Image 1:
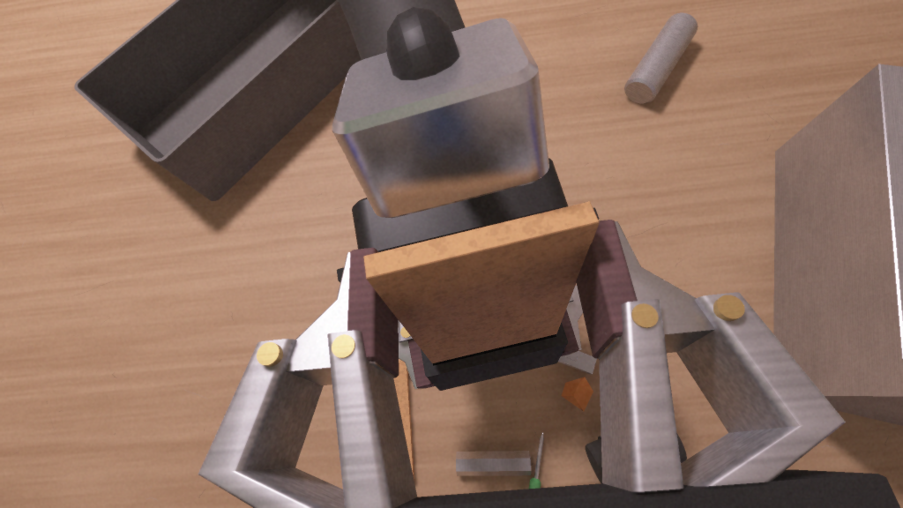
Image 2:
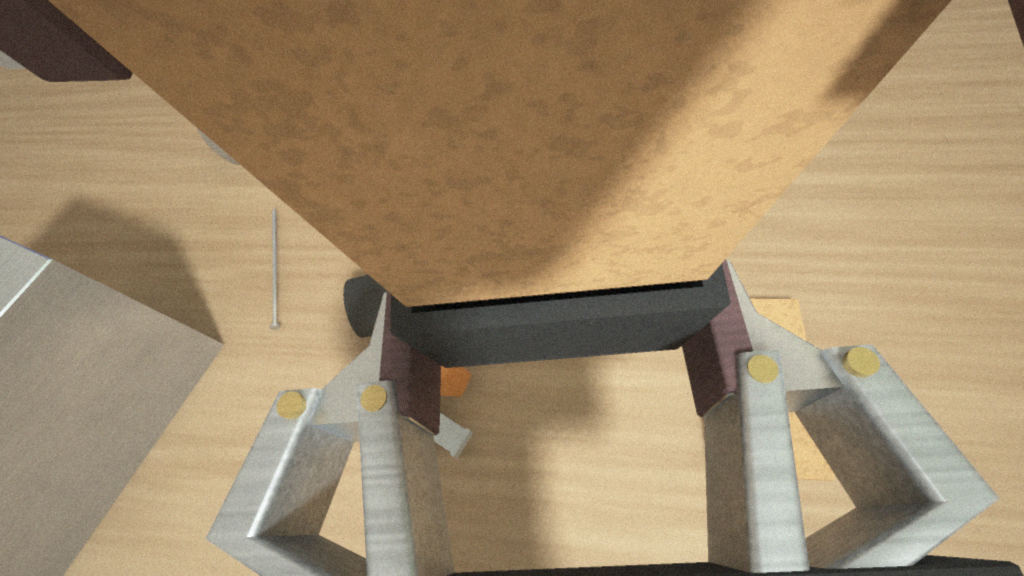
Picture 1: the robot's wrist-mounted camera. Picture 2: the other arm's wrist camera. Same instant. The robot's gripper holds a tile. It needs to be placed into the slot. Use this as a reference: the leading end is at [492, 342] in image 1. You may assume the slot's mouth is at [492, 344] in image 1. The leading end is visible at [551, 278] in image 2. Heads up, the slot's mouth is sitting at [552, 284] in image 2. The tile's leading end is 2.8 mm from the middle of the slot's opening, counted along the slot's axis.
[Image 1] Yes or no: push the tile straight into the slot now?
Yes. It's lined up and straight, so slide it straight in.
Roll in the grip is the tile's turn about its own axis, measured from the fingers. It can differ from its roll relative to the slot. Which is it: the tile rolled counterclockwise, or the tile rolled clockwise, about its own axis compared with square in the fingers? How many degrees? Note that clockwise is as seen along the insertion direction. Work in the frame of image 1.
Counterclockwise, 8°
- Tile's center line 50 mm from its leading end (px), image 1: [486, 291]
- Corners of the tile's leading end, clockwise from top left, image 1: [429, 350], [552, 320], [556, 334], [432, 363]
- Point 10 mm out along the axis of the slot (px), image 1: [492, 336]
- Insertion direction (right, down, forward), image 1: [0.12, 0.44, 0.89]
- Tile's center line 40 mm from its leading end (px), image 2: [536, 94]
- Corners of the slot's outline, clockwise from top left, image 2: [411, 281], [697, 254], [703, 286], [411, 313]
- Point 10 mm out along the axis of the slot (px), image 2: [549, 260]
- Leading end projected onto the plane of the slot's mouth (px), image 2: [552, 284]
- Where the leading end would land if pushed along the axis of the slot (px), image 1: [492, 344]
